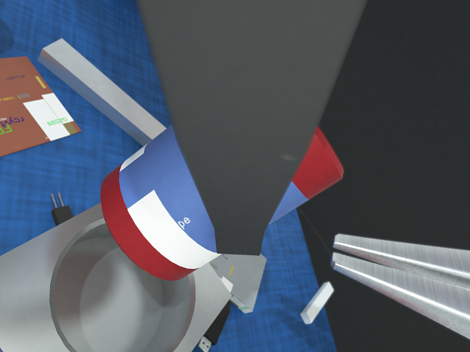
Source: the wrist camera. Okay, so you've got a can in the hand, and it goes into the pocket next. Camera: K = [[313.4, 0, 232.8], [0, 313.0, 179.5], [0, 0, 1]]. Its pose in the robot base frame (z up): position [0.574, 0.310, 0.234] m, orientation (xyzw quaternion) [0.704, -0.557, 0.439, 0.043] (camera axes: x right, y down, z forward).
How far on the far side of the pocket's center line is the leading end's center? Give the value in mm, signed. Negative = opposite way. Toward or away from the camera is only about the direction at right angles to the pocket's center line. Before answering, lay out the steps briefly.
Leading end at [148, 224], pocket at [134, 286]
Gap along the axis ≈ 18.3 mm
Pushed straight in, it lands at [128, 238]
Its miss has a component of 17.8 px to the far side
Scale that way ≈ 2.12 px/mm
Offset = 17.8 / 2.12 = 8.4 mm
So: +8.4
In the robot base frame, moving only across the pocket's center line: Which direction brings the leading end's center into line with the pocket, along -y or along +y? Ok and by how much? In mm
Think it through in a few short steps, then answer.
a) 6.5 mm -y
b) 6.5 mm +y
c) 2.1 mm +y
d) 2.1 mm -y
Move toward the bottom of the picture ≈ 19.4 mm, along [-0.75, -0.66, 0.00]
Move to the far side ≈ -8.4 mm, along [0.66, -0.75, 0.00]
y: 19.4 × -0.66 + -8.4 × -0.75 = -6.5 mm
So: a
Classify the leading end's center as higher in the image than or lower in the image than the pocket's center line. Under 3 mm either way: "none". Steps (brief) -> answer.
Leading end at [148, 224], pocket at [134, 286]
Gap along the axis ≈ 18.3 mm
Pushed straight in, it lands at [128, 238]
Its miss has a component of 44.1 px toward the top of the picture
Scale that way ≈ 2.27 px/mm
Offset = 44.1 / 2.27 = 19.4 mm
So: Higher
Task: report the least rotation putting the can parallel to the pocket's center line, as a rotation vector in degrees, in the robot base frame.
[-16, -19, 0]
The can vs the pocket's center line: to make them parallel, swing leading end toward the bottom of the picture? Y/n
No
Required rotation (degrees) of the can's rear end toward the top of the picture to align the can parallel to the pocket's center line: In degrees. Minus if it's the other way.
-4
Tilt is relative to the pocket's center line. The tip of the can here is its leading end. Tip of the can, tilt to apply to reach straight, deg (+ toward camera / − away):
-24°
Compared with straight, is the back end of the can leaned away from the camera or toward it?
Away from the camera
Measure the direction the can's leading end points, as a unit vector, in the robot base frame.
[-0.32, 0.26, -0.91]
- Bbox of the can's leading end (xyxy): [101, 176, 186, 278]
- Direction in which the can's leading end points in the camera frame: [-0.80, 0.55, 0.23]
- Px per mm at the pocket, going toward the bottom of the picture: 2.3
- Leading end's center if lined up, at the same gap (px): [156, 275]
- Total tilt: 24°
